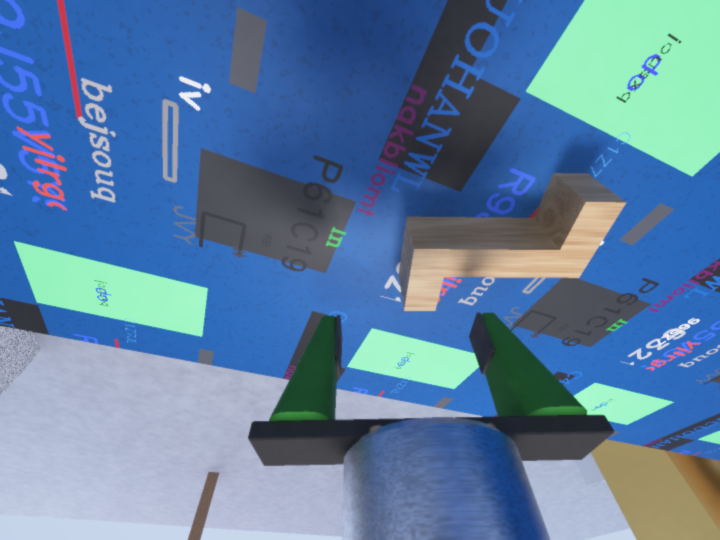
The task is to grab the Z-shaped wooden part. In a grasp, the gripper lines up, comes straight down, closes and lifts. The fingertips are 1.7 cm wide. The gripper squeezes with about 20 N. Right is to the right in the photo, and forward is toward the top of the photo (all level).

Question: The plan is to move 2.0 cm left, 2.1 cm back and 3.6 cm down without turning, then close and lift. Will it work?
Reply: No.

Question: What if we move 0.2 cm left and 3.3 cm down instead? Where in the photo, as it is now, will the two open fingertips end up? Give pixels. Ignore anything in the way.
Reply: [340, 279] and [451, 277]

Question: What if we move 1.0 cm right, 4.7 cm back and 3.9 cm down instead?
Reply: [361, 325] and [453, 323]

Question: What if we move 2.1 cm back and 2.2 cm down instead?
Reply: [344, 321] and [452, 318]

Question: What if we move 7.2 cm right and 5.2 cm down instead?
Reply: [465, 257] and [568, 255]
